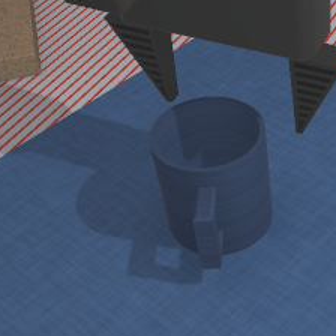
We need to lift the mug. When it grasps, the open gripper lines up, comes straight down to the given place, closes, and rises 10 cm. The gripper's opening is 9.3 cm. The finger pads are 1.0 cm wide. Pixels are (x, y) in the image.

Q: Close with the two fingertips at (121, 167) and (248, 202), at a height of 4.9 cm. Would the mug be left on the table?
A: No
